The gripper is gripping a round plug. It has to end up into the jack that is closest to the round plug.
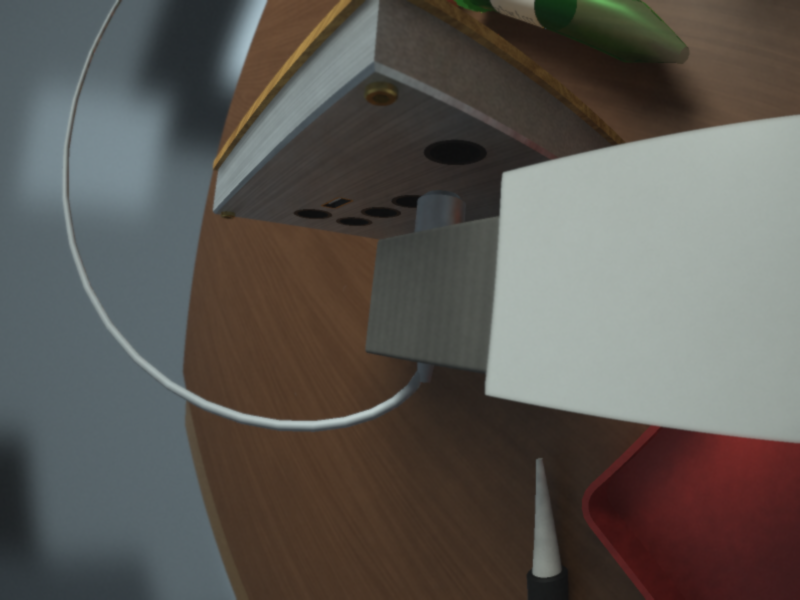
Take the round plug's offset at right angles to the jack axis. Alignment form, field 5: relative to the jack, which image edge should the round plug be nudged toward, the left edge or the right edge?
Right edge

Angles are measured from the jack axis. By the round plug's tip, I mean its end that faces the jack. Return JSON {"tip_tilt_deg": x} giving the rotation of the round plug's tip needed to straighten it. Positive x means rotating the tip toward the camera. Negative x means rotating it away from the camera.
{"tip_tilt_deg": 2}

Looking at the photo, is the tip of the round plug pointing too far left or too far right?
It's pointing too far right.

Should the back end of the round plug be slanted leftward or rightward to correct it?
It should be slanted rightward.

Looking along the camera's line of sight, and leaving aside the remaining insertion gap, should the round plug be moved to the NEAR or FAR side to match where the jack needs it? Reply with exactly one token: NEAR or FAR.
NEAR

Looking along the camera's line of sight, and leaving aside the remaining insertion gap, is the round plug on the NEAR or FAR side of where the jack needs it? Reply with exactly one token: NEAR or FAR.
FAR
